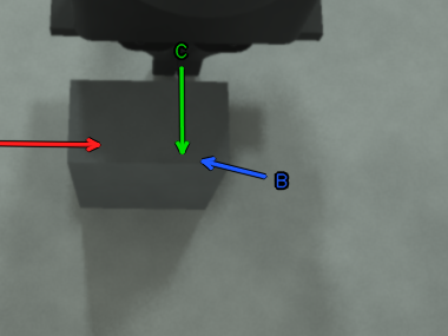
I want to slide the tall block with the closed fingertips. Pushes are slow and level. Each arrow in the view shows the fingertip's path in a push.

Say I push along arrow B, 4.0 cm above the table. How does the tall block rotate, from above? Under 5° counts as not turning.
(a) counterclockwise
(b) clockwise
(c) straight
c

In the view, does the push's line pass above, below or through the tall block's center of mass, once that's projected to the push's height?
Through it

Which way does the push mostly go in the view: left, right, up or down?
left

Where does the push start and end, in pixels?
From [264, 176] to [203, 161]
